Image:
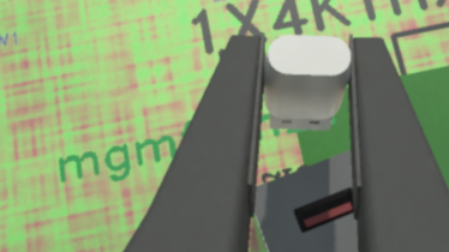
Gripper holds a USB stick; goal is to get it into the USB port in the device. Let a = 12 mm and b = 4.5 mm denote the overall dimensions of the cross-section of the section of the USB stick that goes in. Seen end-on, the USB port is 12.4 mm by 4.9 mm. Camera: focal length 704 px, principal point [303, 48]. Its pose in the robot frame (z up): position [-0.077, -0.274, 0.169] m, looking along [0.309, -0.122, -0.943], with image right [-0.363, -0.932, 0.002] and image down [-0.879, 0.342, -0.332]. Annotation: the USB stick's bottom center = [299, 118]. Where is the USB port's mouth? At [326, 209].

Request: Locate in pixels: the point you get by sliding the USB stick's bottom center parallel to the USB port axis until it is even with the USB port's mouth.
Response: [299, 120]

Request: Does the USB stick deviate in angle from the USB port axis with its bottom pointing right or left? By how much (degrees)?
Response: Left, 3°

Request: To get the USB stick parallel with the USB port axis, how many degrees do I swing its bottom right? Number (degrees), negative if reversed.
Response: 3

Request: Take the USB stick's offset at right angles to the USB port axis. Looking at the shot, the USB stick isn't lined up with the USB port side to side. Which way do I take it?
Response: Right

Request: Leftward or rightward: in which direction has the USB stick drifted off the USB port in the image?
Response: Leftward

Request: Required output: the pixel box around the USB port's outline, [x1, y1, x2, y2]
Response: [292, 186, 361, 233]

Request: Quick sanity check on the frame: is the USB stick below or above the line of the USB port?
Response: Above

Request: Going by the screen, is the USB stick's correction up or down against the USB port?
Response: The correction is down on the screen.

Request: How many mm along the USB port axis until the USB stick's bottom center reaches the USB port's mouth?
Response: Hard to tell from nearly end-on: probably 0 to 14 mm. A side view would help.

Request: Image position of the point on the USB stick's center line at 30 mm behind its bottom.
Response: [307, 67]

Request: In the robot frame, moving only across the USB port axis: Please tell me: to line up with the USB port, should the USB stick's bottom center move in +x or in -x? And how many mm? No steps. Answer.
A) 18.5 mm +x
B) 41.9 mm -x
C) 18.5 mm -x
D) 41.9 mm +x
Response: C

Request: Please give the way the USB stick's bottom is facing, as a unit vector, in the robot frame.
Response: [-0.02, 0.06, -1.00]

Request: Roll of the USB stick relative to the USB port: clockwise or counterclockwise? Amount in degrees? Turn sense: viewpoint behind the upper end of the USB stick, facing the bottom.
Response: Clockwise, 22°

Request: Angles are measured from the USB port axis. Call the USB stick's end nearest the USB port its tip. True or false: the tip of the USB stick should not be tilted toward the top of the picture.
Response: False

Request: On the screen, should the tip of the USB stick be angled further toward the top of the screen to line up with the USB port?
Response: Yes

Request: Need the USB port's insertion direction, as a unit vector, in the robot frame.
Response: [0.00, 0.00, -1.00]

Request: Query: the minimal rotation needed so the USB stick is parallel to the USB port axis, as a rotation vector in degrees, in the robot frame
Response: [-3, -1, 0]
